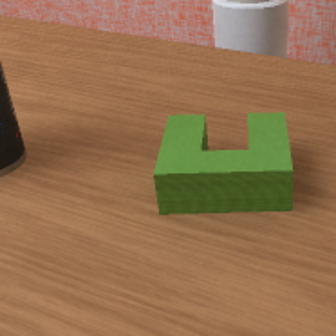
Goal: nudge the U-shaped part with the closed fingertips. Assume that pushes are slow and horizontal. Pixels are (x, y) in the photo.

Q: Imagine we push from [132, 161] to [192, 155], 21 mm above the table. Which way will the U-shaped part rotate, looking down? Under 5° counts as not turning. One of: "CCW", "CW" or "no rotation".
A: no rotation
